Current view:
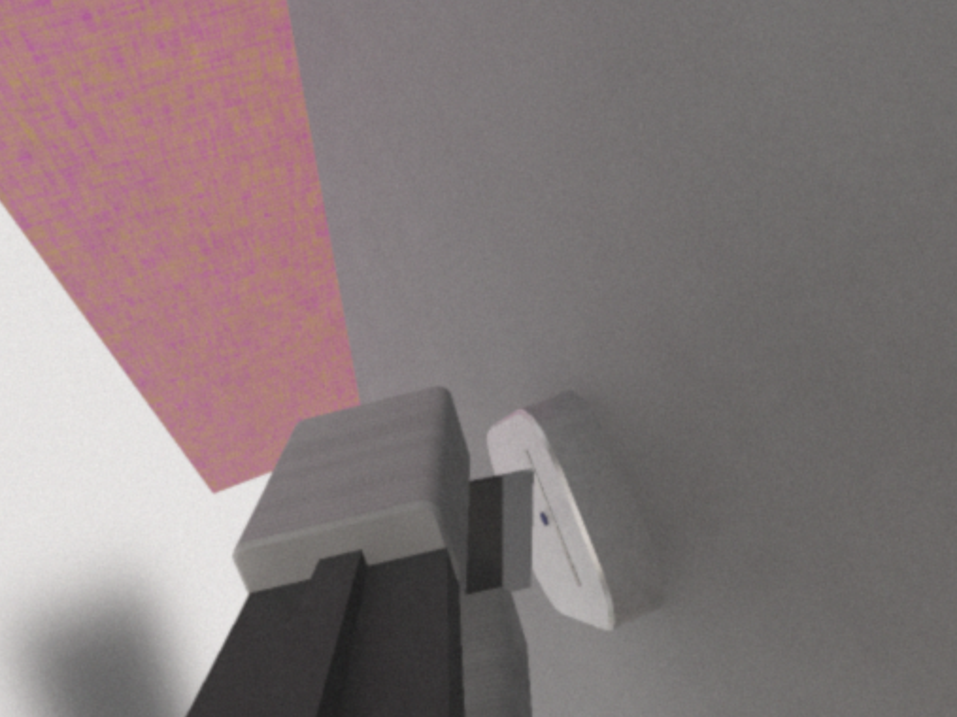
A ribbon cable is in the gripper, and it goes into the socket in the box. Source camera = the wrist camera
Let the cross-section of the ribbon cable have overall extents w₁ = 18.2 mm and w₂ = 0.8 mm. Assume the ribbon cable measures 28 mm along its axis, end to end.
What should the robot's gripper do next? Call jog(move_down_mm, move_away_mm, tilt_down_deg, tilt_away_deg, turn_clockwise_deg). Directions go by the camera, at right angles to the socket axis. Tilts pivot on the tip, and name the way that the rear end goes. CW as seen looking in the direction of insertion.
jog(-0.3, 4.4, 9, 7, -36)
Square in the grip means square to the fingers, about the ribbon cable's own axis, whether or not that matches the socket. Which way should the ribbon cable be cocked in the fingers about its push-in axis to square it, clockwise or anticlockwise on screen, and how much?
anticlockwise, 11°
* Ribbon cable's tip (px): (531, 529)
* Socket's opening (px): (552, 518)
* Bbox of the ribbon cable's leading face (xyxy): [529, 468, 534, 587]
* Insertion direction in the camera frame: [0.91, -0.35, 0.20]
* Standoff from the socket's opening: 4.2 mm
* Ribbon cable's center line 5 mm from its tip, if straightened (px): (495, 544)
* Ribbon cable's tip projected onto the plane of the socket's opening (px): (561, 517)
